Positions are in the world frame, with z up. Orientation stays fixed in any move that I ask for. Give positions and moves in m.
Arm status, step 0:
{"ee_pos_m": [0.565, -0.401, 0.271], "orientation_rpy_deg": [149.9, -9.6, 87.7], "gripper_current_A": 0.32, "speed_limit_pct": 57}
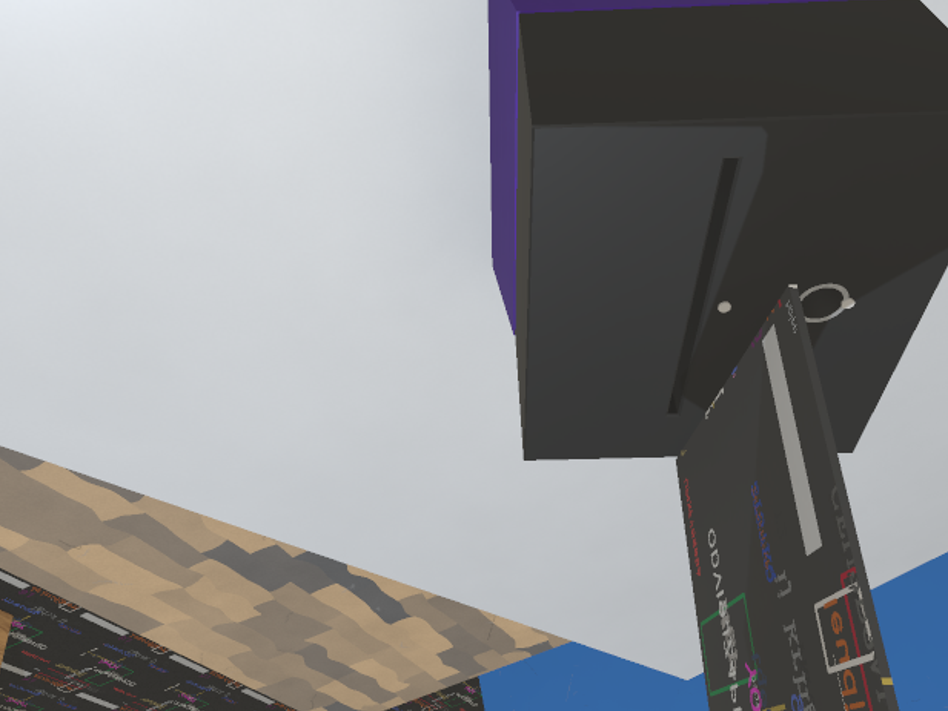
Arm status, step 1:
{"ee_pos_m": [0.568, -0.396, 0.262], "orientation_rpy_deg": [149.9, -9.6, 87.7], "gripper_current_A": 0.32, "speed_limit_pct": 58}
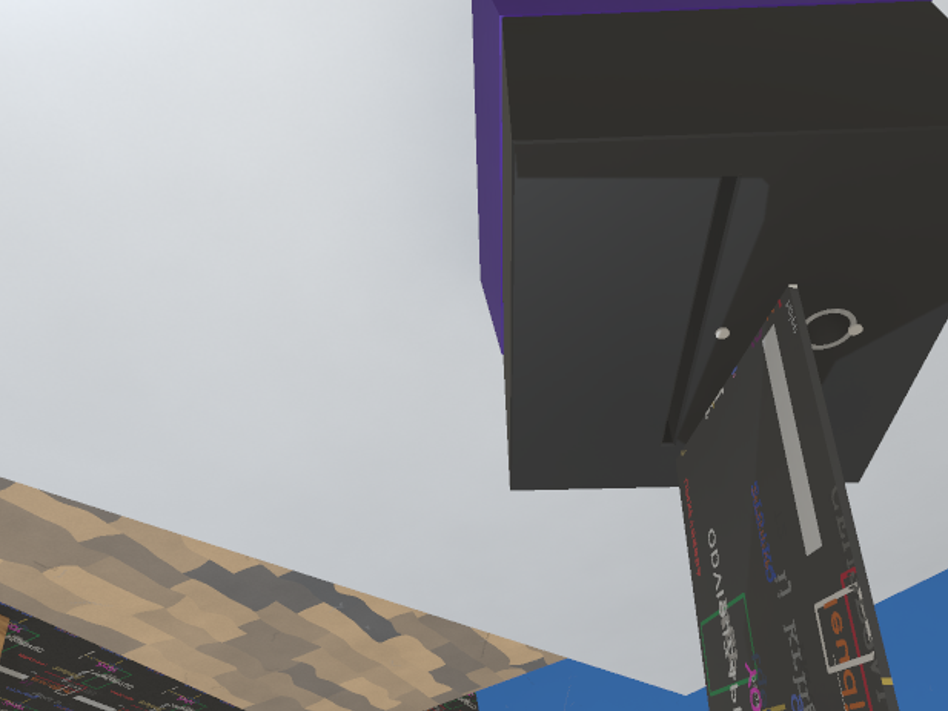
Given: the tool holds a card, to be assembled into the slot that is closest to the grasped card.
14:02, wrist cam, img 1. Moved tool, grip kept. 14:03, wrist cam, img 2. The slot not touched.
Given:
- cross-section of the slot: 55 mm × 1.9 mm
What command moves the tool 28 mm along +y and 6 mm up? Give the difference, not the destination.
[0.000, 0.028, 0.006]
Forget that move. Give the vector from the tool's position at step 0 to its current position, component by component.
[0.003, 0.005, -0.009]
